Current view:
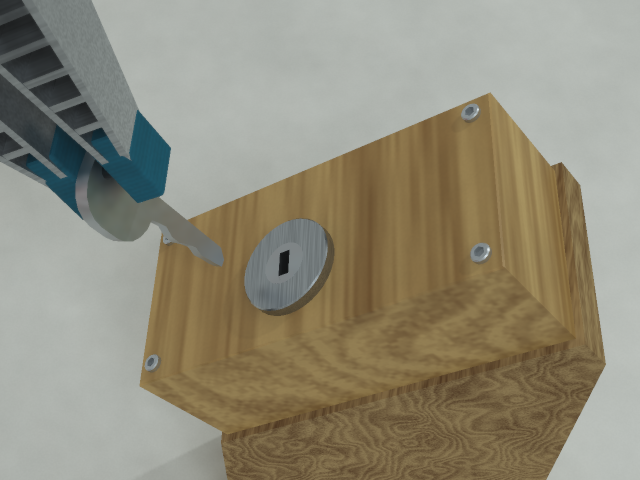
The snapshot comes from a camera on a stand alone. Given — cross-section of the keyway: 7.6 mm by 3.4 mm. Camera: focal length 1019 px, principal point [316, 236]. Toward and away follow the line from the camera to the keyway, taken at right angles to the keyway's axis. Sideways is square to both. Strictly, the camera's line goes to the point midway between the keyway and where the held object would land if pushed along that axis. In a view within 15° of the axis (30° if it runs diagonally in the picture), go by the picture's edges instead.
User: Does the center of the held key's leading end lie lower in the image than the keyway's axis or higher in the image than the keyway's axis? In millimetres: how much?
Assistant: lower, 10.6 mm
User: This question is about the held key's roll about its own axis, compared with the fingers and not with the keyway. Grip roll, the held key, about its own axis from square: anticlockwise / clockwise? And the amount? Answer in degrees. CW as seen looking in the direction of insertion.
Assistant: clockwise, 19°
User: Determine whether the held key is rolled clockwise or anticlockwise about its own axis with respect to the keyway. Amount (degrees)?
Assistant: clockwise, 18°
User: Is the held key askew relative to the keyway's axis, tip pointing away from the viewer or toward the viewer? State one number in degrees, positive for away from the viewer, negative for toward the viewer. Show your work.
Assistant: If it were straight, the held key would be seen about 52° from end-on
It's seen about 41° from end-on
Its rear end leans 52 - 41 = 11° toward the viewer, so its tip points away from the viewer
=> 11
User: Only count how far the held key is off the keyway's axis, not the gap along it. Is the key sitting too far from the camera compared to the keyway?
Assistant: Yes
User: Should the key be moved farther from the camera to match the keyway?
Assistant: No
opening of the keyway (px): [284, 262]
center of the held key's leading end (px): [219, 263]
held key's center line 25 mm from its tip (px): [169, 223]
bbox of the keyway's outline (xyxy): [278, 249, 289, 276]
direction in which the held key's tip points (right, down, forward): [0.44, 0.42, 0.79]
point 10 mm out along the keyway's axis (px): [261, 245]
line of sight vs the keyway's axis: 49°
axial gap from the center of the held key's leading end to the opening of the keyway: 9.5 mm
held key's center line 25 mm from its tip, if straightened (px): [157, 218]
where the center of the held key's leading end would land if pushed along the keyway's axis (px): [240, 278]
